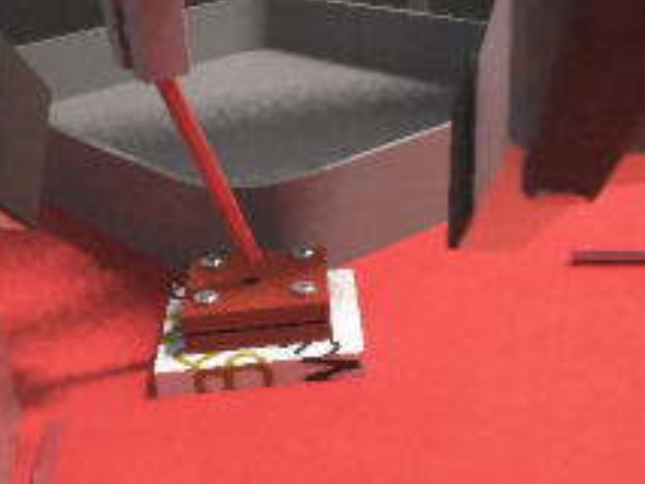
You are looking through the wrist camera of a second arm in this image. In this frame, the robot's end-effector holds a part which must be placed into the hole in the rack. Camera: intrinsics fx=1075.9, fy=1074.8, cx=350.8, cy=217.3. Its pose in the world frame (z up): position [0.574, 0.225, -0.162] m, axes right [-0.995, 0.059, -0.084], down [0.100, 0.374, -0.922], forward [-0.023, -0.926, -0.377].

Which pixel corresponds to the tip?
(252, 259)
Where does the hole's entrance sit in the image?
(249, 281)
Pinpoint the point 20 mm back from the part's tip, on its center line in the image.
(217, 187)
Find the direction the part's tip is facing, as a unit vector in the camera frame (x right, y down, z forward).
[0.34, 0.80, 0.49]
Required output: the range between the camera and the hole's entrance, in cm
24.7 cm
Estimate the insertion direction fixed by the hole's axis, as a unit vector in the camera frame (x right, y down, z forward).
[0.08, 0.92, 0.38]
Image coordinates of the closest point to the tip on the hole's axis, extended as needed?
(246, 259)
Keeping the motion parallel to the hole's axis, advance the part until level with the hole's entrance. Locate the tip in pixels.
(255, 282)
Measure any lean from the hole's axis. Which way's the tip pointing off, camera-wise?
Away from the camera.
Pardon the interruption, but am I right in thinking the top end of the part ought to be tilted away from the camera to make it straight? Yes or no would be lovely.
Yes
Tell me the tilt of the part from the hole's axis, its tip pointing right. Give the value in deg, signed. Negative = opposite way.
+16
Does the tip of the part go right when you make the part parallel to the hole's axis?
No
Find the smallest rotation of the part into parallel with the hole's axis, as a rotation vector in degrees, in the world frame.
[8, -16, 0]
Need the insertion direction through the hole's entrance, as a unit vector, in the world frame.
[0.00, 0.00, -1.00]
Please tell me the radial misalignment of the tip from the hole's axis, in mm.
1.7
